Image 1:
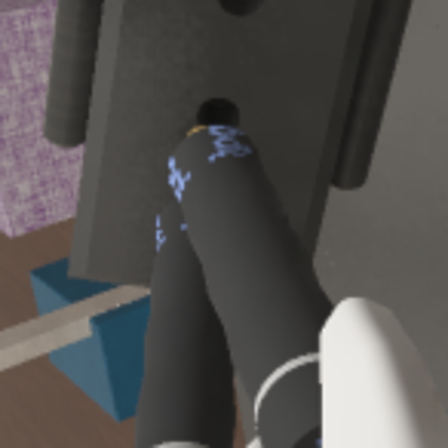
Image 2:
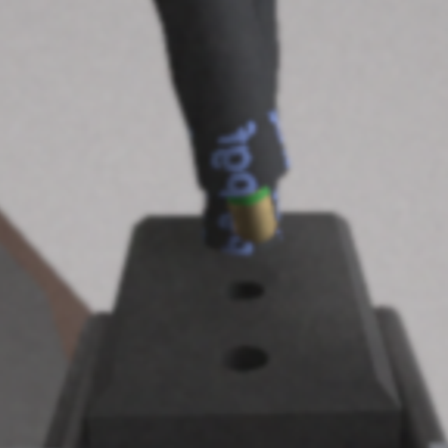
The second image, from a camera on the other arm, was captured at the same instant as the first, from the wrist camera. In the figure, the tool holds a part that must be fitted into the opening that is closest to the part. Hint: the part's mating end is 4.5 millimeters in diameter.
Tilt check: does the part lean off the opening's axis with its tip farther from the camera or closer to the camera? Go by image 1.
farther
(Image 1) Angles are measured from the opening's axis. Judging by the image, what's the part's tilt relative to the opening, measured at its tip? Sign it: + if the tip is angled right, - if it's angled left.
-11°
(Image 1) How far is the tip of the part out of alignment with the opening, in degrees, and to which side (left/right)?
11 degrees, left
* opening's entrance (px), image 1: (218, 117)
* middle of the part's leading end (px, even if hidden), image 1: (202, 140)
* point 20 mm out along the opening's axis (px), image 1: (214, 205)
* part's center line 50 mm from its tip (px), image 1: (305, 384)
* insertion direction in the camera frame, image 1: [-0.03, -0.49, 0.87]
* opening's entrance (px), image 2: (242, 290)
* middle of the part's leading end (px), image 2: (257, 235)
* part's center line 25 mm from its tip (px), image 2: (208, 21)
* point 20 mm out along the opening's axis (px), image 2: (239, 120)
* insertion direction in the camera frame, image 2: [0.02, 0.87, 0.49]
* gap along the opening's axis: 6.8 mm
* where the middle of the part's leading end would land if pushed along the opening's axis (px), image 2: (257, 291)
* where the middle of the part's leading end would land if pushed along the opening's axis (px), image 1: (204, 112)
